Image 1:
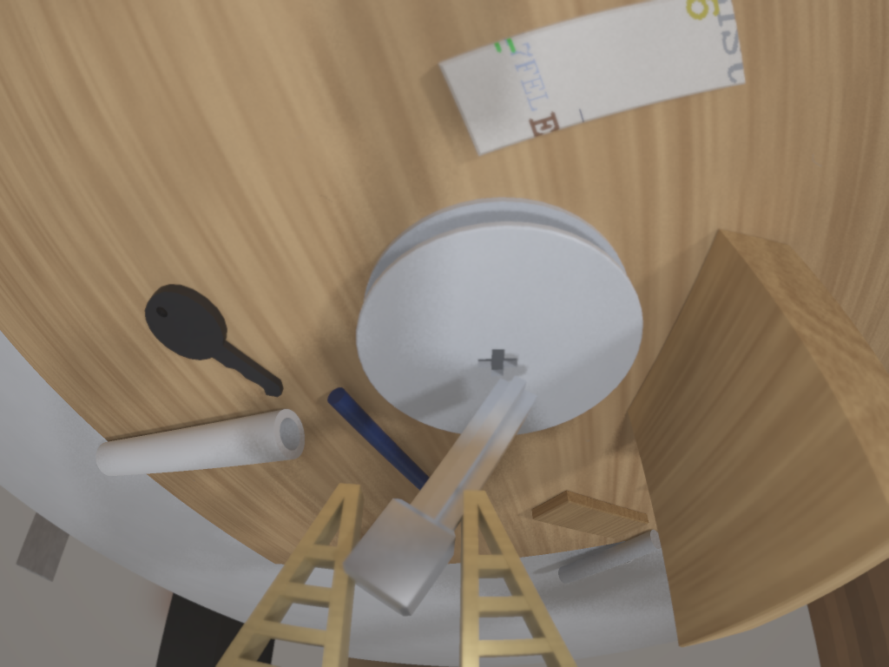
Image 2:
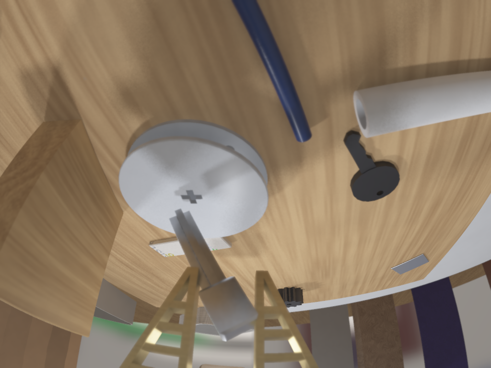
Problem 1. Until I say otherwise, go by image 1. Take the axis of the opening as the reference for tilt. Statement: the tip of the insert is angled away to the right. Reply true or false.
true

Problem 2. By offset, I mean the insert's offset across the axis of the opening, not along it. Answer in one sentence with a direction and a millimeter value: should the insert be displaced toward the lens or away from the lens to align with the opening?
It should be displaced 0.7 mm away from the lens.

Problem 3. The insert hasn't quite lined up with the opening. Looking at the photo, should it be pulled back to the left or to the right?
It should be pulled back to the left.

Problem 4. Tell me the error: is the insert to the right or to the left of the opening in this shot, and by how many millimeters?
To the right, 4.1 millimeters

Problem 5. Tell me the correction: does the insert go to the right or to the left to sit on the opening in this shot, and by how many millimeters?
To the left, 4.1 millimeters

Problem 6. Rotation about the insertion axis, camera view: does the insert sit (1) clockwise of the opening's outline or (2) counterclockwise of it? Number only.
1

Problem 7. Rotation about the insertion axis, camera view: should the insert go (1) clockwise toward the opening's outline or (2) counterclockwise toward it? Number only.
2

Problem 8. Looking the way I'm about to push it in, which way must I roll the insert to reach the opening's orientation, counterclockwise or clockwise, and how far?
Counterclockwise, 5°.
